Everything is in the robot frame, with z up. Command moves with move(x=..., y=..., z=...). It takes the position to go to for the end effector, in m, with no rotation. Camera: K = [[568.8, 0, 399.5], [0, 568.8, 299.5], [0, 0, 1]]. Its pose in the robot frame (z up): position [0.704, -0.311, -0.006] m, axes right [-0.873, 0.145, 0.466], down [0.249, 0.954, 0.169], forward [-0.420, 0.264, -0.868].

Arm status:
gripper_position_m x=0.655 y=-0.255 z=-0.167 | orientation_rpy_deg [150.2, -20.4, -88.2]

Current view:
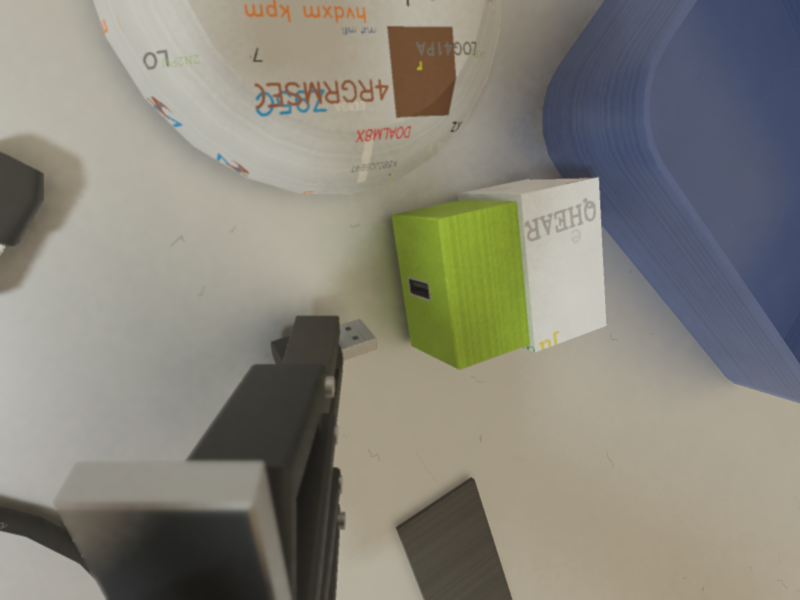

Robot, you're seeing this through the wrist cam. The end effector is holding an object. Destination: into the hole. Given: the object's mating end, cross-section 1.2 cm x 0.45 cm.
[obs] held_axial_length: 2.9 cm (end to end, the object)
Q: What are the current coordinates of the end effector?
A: x=0.655 y=-0.255 z=-0.167
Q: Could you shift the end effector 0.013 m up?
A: move(x=0.655, y=-0.255, z=-0.154)
